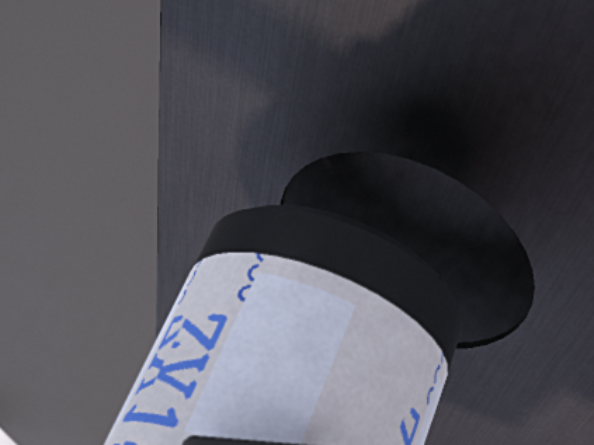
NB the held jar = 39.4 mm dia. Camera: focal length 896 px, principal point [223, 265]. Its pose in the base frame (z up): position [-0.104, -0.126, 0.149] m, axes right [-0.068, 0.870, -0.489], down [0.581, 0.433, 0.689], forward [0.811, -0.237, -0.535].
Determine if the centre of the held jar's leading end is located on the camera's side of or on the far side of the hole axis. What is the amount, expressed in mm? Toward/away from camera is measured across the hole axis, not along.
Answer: 6.2 mm to the camera's side

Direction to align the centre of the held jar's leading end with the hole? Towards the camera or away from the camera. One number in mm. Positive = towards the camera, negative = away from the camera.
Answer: -6.2

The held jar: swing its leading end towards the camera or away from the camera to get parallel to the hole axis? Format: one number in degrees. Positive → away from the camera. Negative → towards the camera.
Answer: 9

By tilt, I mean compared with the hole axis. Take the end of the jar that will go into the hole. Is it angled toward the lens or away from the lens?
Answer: Toward the lens

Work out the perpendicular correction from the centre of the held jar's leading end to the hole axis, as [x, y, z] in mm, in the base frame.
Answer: [7.0, 6.1, 0.0]

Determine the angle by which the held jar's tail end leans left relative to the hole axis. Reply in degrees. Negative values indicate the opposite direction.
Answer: -7

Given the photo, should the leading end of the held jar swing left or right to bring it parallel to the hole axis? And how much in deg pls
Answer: 7° right

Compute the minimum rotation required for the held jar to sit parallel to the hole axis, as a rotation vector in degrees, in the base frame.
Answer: [6, -10, 0]
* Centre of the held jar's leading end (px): [335, 277]
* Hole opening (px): [398, 258]
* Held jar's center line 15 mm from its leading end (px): [299, 364]
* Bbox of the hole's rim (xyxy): [279, 152, 534, 348]
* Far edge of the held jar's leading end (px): [312, 318]
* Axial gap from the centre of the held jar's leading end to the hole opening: 14.0 mm
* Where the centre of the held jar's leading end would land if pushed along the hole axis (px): [373, 215]
